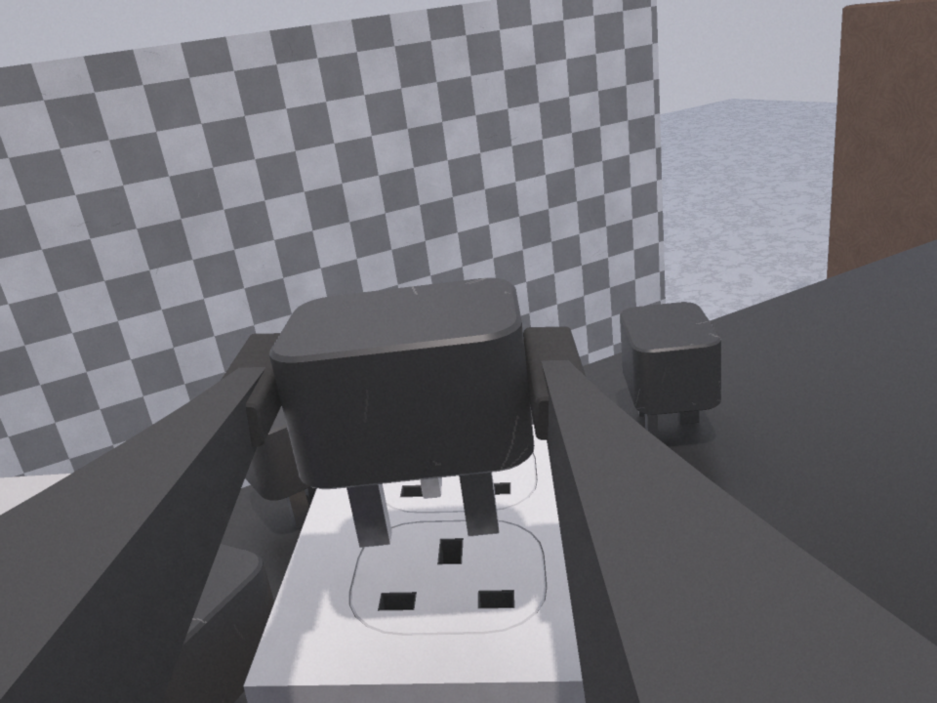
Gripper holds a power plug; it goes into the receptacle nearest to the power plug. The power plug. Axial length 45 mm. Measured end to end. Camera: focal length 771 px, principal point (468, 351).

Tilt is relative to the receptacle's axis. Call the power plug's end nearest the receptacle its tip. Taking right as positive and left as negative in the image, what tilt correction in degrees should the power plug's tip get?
-4°
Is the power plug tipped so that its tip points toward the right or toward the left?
Its tip points toward the right.
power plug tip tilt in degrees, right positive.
4
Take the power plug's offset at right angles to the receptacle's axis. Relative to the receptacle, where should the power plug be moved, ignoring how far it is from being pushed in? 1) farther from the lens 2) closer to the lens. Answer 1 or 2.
1
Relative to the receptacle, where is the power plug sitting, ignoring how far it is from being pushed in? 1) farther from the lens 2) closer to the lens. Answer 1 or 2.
2
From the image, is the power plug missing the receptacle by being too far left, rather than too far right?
Yes
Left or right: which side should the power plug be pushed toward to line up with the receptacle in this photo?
right
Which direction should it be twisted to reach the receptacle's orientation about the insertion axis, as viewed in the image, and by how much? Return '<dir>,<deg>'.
clockwise,2
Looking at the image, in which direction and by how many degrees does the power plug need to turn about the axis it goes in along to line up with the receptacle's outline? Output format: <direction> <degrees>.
clockwise 2
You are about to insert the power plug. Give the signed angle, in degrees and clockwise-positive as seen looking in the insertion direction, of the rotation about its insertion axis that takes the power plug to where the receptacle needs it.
+2°
